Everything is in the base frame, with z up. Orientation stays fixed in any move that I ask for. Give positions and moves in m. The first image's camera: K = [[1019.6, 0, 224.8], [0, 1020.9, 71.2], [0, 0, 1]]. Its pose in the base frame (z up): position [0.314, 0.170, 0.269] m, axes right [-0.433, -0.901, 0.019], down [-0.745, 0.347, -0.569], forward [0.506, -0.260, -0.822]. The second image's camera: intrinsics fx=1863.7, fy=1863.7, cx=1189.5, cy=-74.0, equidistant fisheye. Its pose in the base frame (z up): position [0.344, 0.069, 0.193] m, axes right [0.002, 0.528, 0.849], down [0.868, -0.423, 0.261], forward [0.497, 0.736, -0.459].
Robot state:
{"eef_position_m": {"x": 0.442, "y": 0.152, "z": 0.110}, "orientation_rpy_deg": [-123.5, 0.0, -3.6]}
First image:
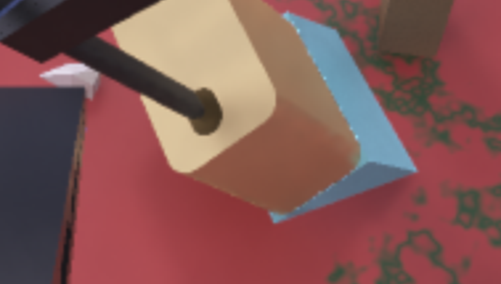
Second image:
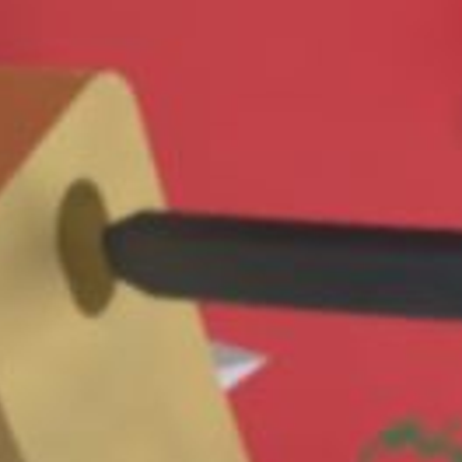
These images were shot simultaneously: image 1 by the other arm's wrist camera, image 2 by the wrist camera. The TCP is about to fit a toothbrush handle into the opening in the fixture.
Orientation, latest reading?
[-123.5, 0.0, -3.6]
